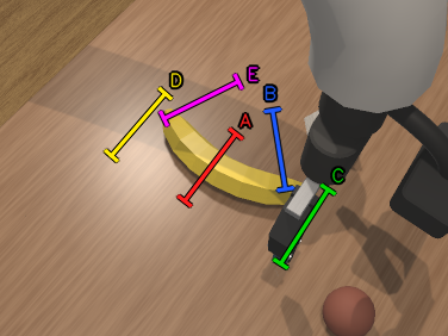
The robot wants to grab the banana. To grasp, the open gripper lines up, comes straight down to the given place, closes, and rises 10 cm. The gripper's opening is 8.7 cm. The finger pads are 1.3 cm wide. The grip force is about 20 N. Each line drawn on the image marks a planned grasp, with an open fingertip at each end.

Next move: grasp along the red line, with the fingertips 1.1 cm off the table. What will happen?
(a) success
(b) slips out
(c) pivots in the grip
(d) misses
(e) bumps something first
a
